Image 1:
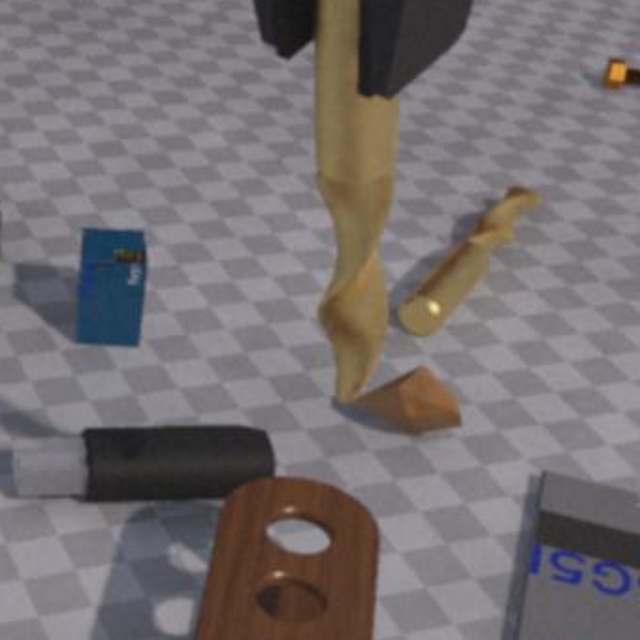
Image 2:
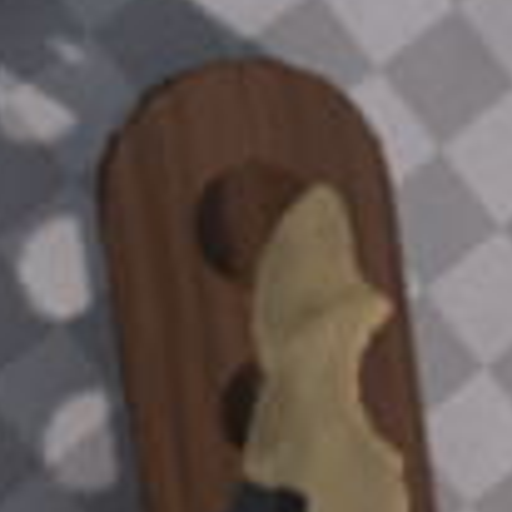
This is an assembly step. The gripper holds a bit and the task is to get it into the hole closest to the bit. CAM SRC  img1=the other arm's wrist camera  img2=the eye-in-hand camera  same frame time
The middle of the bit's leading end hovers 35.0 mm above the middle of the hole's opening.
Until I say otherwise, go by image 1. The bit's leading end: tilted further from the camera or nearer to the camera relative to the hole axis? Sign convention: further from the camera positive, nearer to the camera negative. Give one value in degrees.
18
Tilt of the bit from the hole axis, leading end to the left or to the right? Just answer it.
Right
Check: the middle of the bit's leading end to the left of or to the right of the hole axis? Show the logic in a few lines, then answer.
Leading end at [351, 377], hole at [299, 530]
Gap along the axis ≈ 35.0 mm
Pushed straight in, it lands at [315, 535]
Its miss has a component of 16.8 px to the right
Scale that way ≈ 5.46 px/mm
Offset = 16.8 / 5.46 = 3.1 mm
=> Right
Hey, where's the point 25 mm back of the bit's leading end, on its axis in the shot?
[353, 274]
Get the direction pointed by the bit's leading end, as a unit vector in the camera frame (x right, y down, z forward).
[0.16, 0.58, 0.80]
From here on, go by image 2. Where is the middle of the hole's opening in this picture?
[252, 224]
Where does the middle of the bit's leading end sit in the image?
[321, 245]
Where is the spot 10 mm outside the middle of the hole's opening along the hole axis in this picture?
[261, 229]
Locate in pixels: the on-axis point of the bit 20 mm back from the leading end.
[322, 337]
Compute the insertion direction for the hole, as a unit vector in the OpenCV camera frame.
[-0.16, -0.13, 0.98]
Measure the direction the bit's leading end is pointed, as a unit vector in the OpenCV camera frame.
[-0.05, -0.45, 0.89]
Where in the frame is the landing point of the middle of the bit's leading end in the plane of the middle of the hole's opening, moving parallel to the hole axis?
[283, 227]
